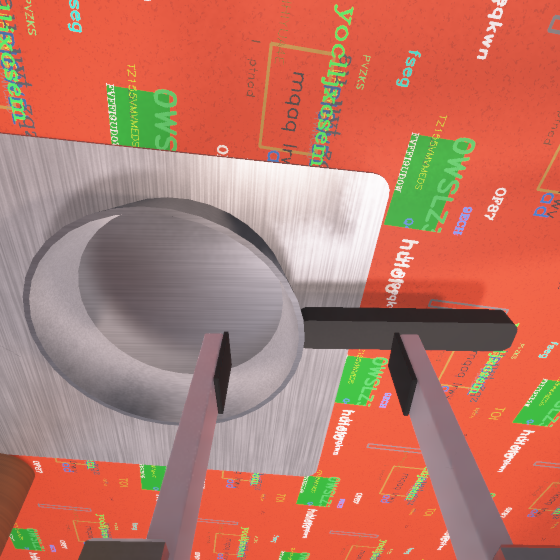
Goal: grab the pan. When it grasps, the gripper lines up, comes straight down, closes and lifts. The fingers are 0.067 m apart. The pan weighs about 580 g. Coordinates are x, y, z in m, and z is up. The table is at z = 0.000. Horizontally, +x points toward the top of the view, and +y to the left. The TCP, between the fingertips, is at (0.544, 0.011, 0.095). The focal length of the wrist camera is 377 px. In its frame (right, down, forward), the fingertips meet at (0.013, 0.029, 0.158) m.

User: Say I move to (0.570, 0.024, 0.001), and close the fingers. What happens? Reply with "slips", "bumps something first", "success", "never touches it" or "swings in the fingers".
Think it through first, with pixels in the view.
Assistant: Open fingertips: (226, 206) and (338, 206)
Their height above the table: 0.001 m
Way in: a finger hits the pan at (213, 222).
Answer: bumps something first

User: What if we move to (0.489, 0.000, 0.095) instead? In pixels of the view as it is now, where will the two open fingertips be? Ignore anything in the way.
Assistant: (261, 431) and (396, 433)

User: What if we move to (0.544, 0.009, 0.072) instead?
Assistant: (241, 314) and (383, 315)

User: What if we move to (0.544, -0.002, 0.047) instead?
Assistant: (266, 285) and (393, 286)

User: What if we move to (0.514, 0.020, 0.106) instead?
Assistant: (212, 415) and (366, 417)

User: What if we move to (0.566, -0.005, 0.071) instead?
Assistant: (271, 272) and (423, 273)

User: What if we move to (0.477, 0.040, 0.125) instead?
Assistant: (169, 504) and (319, 506)

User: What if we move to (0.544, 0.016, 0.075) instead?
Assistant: (225, 318) and (369, 319)
